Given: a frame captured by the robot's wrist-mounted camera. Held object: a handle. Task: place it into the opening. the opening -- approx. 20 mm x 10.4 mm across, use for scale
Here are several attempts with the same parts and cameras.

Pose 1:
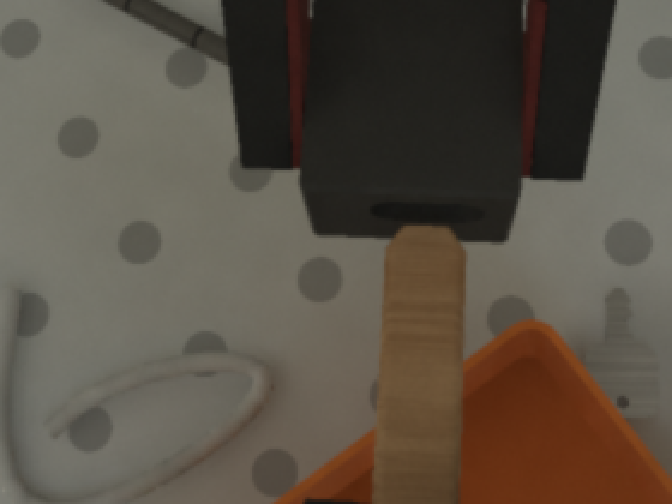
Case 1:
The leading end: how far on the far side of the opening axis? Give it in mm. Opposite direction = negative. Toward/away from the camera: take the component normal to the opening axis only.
0
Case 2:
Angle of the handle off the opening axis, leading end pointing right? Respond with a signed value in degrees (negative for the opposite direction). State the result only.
0
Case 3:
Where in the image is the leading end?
(426,228)
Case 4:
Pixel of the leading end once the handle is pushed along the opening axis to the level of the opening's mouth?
(427,212)
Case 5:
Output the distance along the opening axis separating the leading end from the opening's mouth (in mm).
3 mm

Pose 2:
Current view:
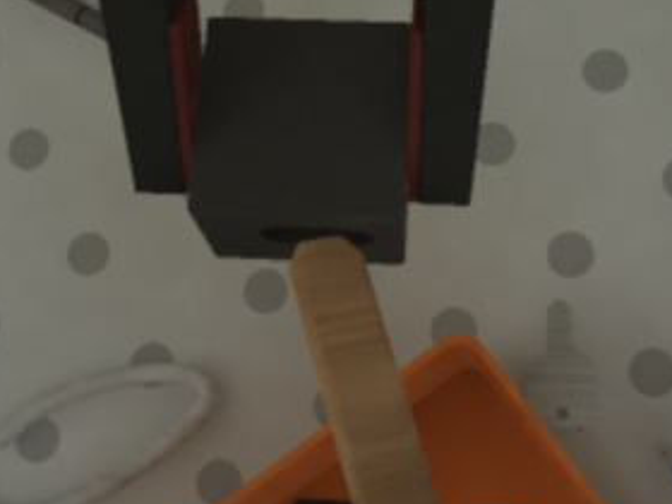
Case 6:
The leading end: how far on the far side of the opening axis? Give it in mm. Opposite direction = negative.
-2
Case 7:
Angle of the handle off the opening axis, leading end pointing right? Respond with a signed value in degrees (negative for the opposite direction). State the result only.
-19
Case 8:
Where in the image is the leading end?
(319,241)
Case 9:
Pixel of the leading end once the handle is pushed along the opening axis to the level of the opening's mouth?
(320,233)
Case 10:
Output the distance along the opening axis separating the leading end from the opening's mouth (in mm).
1 mm

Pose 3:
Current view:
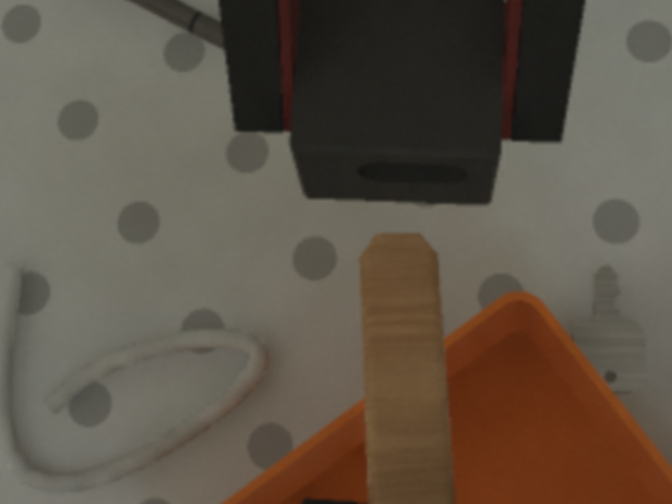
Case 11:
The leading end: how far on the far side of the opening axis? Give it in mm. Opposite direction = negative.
-1
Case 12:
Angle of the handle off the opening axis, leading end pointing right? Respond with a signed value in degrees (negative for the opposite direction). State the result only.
-5
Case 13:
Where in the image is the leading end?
(397,235)
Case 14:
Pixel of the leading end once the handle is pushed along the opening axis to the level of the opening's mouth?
(400,171)
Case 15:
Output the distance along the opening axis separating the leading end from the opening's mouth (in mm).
12 mm

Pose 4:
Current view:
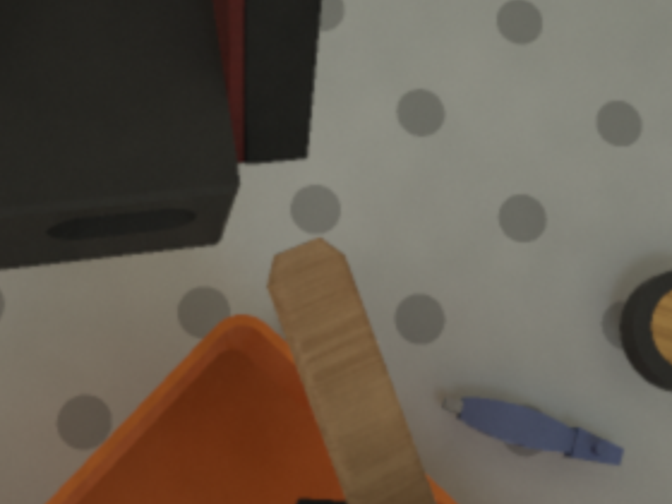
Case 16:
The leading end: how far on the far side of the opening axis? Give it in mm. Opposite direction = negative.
+21
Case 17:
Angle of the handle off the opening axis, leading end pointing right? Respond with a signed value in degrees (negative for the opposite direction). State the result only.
-12
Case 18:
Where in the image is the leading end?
(297,246)
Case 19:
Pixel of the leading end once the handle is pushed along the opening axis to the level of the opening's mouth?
(295,237)
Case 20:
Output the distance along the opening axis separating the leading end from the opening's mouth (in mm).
1 mm

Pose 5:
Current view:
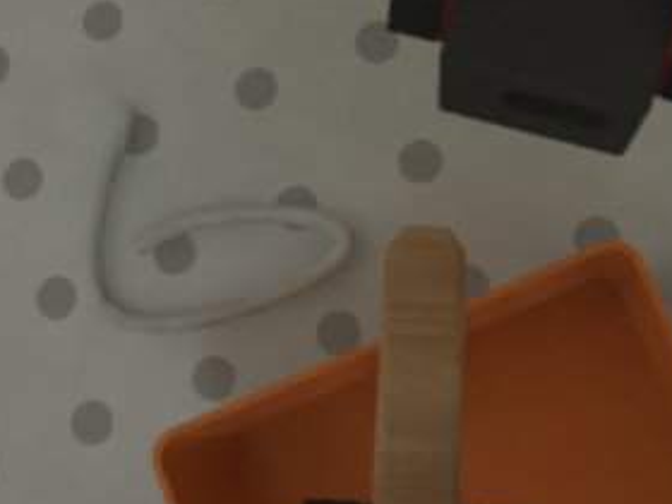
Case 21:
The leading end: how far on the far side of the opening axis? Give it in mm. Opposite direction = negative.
-2
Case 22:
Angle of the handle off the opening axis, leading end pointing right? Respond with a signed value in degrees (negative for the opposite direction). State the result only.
-13
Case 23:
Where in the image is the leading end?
(426,228)
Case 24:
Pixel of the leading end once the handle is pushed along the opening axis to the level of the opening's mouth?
(467,83)
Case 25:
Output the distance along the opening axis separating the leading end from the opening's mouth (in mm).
27 mm

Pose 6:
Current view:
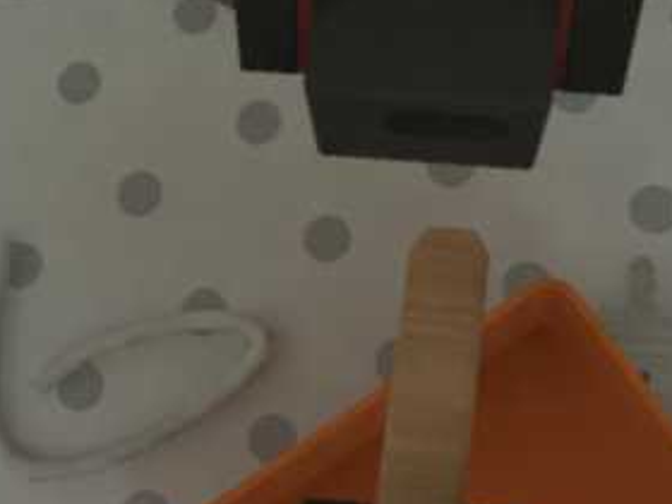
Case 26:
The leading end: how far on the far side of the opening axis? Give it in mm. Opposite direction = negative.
+24
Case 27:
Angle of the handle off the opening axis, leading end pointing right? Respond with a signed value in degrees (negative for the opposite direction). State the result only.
+3
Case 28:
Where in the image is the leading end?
(452,230)
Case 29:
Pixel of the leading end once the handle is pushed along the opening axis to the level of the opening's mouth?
(455,178)
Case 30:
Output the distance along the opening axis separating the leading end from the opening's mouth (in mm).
9 mm

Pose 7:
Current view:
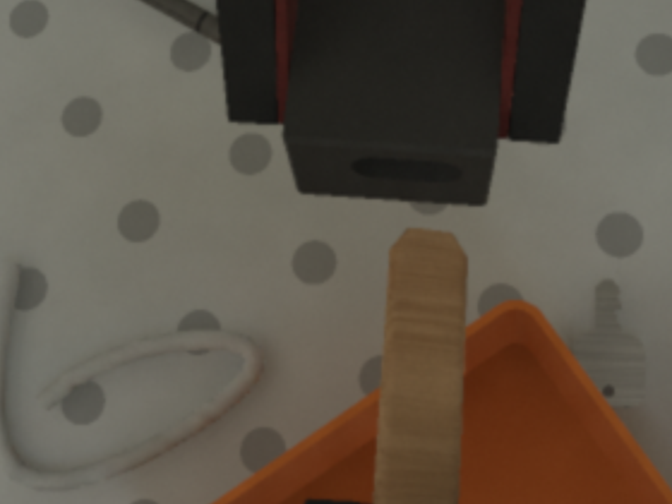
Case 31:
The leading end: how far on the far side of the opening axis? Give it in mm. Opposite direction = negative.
0
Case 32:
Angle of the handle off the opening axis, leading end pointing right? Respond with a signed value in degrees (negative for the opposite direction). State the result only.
-1
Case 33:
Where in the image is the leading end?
(429,232)
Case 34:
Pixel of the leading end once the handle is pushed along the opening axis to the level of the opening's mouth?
(434,172)
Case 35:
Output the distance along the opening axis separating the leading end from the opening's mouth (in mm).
11 mm

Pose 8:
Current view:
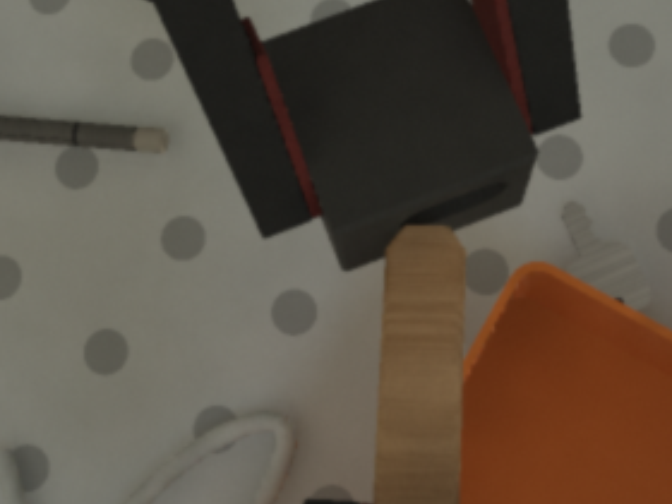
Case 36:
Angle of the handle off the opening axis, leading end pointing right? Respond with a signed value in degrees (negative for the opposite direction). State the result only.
+24
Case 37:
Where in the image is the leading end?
(426,228)
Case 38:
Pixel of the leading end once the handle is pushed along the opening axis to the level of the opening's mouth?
(422,218)
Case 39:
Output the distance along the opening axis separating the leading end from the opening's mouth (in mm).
2 mm
